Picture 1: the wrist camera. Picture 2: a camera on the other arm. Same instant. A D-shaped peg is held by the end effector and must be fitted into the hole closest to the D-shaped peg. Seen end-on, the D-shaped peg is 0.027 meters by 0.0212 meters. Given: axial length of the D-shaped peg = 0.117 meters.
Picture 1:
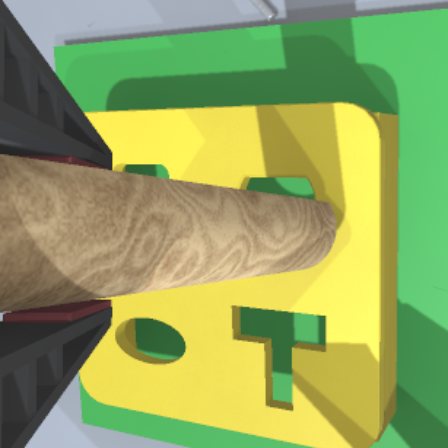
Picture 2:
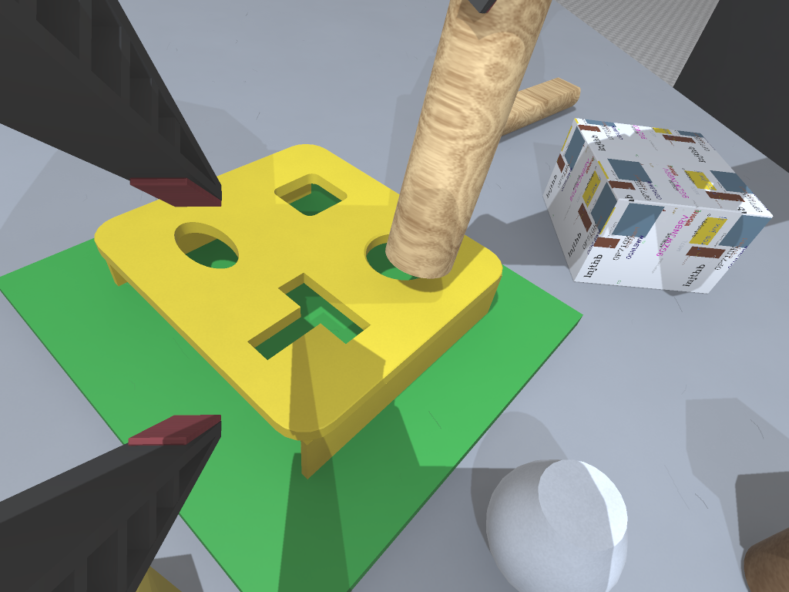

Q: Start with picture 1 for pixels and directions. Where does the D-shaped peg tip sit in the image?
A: [296, 227]
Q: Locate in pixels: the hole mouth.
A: [274, 203]
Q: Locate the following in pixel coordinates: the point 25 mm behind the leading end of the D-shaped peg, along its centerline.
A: [259, 226]
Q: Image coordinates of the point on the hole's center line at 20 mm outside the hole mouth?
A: [245, 210]
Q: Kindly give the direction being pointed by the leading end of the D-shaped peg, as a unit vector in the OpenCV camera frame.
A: [0.38, 0.02, 0.92]
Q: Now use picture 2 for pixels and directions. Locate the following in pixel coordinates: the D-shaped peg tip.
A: [419, 256]
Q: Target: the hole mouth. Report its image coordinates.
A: [400, 254]
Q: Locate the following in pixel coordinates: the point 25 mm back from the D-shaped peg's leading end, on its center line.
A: [436, 200]
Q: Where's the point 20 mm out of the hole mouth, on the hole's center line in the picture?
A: [407, 216]
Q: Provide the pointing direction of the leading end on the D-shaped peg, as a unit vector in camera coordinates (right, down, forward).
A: [-0.22, 0.76, 0.61]
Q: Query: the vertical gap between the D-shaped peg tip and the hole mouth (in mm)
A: 11.0
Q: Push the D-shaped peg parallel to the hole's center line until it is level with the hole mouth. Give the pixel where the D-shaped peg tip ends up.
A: [414, 277]
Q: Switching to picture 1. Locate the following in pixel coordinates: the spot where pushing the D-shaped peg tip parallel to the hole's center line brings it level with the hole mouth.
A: [309, 222]
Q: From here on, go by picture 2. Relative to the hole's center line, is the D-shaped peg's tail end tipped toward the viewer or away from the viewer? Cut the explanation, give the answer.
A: Away
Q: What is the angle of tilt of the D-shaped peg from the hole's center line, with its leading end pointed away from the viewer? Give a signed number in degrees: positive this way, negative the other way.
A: -7.8
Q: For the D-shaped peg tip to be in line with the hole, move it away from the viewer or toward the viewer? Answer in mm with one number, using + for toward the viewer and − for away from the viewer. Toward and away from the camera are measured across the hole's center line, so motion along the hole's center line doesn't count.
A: -12.0
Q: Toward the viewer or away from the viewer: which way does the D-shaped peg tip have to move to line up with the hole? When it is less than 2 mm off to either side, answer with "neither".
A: Away
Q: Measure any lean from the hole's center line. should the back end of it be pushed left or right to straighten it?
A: left
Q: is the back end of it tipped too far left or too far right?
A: right
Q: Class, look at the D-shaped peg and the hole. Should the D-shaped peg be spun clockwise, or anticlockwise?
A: clockwise
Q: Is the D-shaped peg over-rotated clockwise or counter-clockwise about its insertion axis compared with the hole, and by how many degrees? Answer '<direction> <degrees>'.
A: counter-clockwise 3.4
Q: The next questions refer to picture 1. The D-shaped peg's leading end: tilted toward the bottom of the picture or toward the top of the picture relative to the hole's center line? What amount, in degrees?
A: 8.8° down
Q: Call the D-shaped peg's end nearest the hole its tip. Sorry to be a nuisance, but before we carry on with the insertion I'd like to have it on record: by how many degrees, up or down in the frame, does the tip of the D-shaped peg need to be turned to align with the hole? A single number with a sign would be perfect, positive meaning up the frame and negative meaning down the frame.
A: +8.8°
